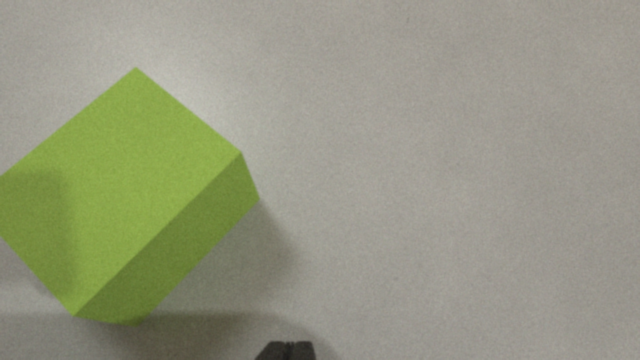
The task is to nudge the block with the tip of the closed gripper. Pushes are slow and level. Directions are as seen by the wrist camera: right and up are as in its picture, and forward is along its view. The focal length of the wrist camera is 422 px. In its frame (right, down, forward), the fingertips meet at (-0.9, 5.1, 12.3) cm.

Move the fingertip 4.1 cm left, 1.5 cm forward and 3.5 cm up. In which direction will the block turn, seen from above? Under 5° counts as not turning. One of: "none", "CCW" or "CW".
none

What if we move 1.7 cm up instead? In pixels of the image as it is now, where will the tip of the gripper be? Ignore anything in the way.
(290, 298)
